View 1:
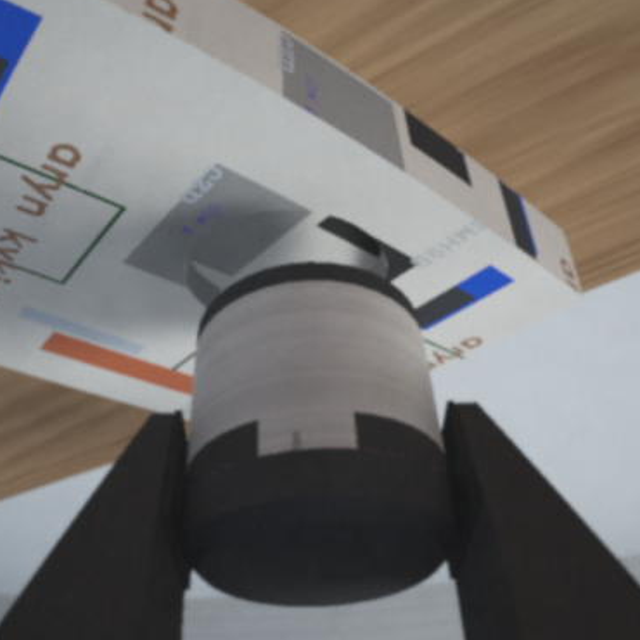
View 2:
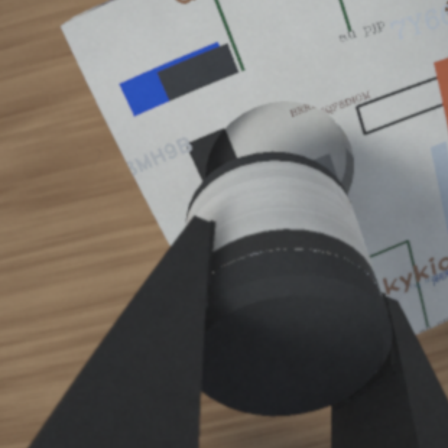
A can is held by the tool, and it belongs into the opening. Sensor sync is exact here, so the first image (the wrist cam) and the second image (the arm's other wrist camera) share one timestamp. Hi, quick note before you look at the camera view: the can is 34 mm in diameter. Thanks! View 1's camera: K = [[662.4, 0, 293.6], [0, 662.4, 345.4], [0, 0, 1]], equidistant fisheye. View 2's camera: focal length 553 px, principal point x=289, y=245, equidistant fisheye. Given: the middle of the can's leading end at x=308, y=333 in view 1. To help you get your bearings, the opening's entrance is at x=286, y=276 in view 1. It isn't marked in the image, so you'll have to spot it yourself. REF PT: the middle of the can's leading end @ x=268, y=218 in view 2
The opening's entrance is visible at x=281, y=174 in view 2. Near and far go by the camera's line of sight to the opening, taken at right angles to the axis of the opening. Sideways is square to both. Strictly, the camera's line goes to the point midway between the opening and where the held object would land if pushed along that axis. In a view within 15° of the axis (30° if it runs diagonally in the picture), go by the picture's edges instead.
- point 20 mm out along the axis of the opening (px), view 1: x=289, y=380
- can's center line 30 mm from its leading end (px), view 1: x=318, y=512
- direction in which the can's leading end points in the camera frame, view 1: [-0.03, -0.77, 0.64]
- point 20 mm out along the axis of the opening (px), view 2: x=301, y=213
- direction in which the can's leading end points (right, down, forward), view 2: [-0.11, -0.63, 0.77]
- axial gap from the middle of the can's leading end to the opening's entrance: 15 mm
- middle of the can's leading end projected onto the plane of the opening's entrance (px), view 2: x=257, y=189
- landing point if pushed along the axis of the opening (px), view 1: x=305, y=256

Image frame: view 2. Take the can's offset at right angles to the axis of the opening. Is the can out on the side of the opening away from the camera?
Yes

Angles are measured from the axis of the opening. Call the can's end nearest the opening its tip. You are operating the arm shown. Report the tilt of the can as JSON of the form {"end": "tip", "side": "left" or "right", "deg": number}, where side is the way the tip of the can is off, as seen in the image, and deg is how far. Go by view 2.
{"end": "tip", "side": "right", "deg": 8}

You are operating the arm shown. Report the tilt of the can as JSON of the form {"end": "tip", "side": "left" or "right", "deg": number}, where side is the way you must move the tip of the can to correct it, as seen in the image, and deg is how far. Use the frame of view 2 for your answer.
{"end": "tip", "side": "left", "deg": 8}

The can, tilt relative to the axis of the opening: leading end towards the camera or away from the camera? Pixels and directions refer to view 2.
towards

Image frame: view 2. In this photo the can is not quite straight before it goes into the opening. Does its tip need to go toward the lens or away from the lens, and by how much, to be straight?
Away from the lens, 6°

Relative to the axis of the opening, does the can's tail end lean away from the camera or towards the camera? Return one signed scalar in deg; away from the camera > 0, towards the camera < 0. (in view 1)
-10

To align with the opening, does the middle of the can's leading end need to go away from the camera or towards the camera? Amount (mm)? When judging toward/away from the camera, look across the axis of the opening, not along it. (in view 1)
away, 5 mm
